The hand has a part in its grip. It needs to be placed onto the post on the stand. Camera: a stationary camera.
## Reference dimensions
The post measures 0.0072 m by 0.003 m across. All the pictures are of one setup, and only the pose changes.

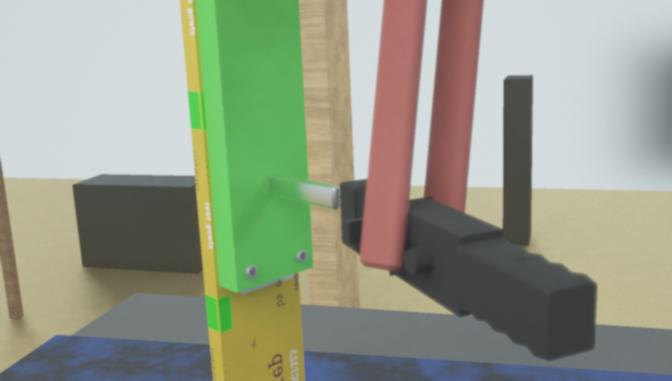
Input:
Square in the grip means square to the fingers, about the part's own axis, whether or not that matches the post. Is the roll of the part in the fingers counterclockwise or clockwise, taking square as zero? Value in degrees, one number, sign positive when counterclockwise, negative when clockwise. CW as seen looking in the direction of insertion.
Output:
+16

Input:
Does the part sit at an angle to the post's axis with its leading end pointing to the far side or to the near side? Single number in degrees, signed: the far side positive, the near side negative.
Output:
+18
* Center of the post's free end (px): (337, 198)
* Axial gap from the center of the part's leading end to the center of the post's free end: 10.2 mm

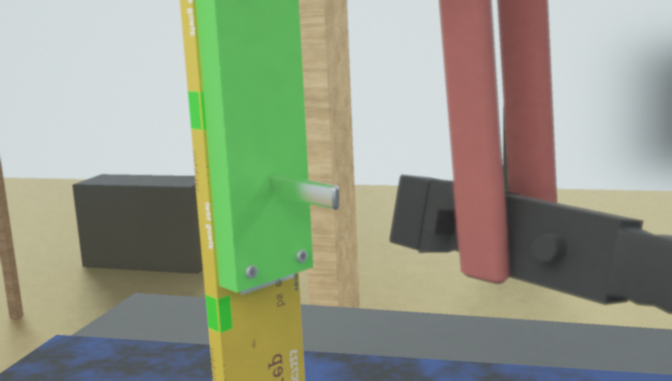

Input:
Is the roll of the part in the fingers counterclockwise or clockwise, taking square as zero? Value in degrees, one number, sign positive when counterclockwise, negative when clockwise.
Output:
-18

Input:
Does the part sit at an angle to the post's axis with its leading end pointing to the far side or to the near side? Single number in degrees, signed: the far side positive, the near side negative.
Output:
-2
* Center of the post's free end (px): (337, 198)
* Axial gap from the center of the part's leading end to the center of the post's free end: 28.6 mm

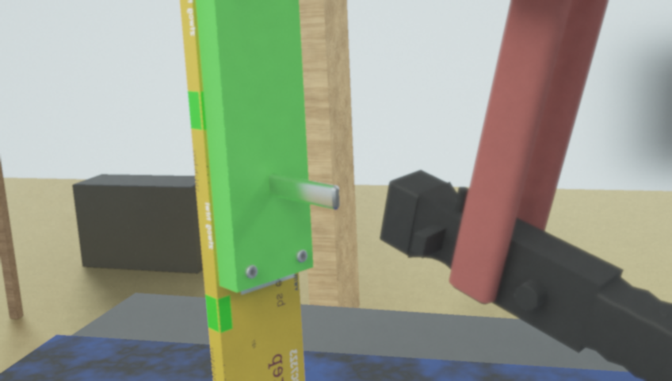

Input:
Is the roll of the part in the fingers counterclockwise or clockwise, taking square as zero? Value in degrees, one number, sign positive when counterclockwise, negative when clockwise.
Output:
0

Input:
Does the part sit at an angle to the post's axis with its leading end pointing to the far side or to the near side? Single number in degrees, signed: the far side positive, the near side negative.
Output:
-9
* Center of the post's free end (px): (337, 198)
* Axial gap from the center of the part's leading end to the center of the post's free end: 24.6 mm

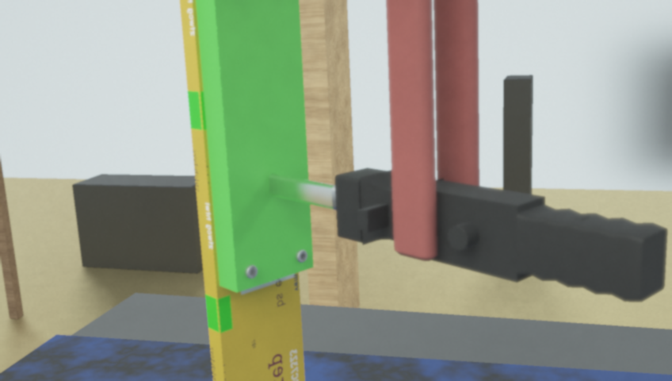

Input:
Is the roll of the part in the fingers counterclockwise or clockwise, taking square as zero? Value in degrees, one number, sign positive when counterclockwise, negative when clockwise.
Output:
0

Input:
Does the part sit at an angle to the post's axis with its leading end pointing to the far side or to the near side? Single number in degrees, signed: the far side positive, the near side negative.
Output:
0
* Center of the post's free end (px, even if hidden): (337, 198)
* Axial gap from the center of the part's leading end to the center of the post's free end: 6.4 mm

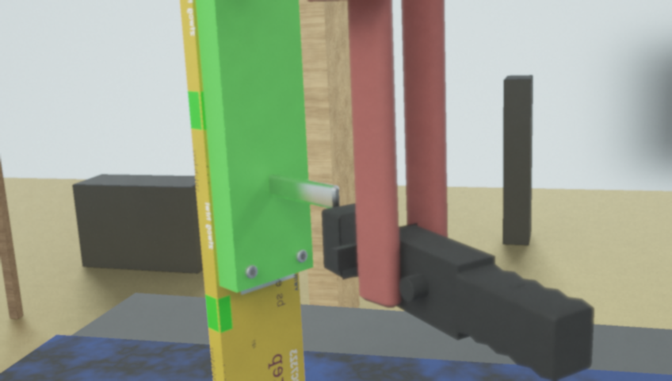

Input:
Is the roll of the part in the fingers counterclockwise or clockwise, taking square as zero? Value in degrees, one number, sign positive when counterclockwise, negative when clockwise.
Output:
+1

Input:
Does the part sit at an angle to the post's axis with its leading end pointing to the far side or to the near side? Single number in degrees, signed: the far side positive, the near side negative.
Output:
+11
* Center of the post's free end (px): (337, 198)
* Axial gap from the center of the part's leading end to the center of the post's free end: 1.7 mm

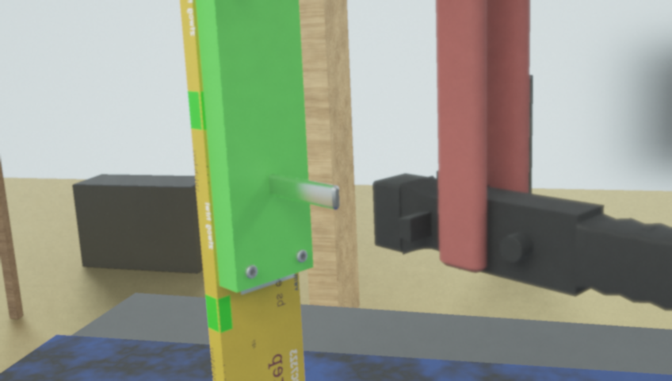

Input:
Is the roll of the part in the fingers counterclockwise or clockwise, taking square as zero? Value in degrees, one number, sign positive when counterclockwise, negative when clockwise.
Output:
0

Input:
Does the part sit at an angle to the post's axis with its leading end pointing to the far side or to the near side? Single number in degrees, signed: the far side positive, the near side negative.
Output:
0
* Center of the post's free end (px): (337, 198)
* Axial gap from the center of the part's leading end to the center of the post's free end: 21.0 mm

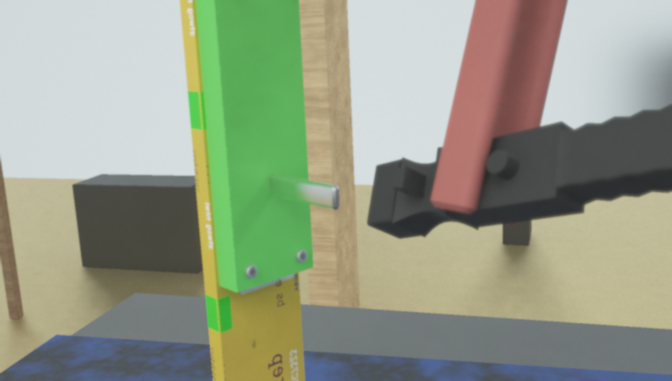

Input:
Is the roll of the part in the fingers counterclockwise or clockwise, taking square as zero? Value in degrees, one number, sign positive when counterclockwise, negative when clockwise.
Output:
-10

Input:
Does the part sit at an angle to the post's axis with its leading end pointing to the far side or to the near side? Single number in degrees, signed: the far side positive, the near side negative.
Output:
+5
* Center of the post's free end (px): (337, 198)
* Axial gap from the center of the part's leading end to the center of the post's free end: 16.0 mm

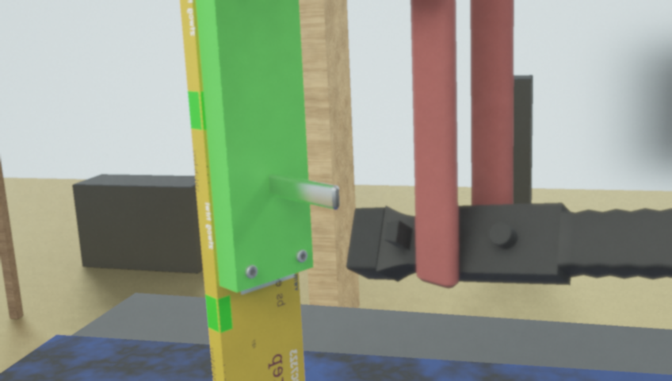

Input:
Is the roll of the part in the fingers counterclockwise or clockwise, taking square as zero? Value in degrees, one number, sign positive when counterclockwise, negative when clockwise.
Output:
-30

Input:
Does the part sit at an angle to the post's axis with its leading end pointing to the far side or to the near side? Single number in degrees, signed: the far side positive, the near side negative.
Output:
-12
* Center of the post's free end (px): (337, 198)
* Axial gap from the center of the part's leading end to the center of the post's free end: 7.8 mm
